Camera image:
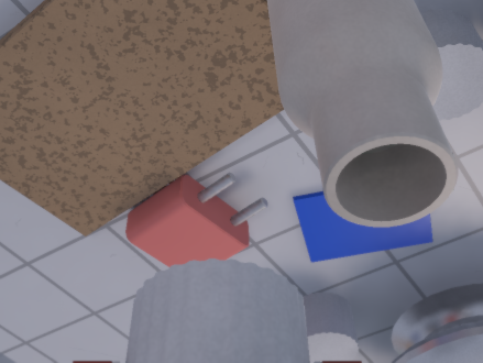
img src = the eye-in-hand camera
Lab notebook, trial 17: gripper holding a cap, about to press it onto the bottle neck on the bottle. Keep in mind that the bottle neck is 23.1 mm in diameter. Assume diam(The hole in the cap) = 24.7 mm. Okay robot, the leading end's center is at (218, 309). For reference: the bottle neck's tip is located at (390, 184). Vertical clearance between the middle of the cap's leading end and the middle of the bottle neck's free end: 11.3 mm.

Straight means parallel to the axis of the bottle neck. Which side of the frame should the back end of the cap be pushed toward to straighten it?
Right
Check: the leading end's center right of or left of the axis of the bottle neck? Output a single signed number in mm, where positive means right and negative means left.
-32.6
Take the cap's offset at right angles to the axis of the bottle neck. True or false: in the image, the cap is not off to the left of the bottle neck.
False
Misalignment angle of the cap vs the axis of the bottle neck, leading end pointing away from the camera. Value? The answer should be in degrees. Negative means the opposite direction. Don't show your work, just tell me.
-2
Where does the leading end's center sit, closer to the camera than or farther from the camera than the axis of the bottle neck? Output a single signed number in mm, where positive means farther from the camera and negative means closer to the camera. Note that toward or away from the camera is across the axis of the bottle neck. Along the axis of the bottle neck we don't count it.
14.6
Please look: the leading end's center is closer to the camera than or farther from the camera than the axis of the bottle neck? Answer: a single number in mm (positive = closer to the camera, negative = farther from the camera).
-14.6
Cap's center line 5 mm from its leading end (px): (218, 336)
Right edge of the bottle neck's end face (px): (456, 176)
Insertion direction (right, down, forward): [0.00, -0.60, 0.80]
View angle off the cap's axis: 59 deg
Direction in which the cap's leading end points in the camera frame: [0.02, -0.64, 0.77]
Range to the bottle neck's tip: 11.5 cm
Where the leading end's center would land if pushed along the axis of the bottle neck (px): (218, 257)
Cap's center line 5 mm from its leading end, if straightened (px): (219, 335)
